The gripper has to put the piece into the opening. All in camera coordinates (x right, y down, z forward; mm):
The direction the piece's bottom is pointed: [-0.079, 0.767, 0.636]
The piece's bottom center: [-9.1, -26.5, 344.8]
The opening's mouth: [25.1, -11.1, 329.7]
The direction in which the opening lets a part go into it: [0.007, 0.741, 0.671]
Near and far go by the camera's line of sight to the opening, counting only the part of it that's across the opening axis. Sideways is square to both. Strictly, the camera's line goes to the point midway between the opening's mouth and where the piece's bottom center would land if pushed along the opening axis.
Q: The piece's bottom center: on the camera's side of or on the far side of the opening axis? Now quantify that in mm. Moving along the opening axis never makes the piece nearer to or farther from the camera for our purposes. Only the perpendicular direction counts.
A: 20.7 mm to the far side

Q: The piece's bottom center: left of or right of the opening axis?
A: Left

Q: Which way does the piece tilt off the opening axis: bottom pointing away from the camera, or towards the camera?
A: Towards

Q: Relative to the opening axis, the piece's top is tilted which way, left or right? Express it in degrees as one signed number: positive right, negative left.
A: 5
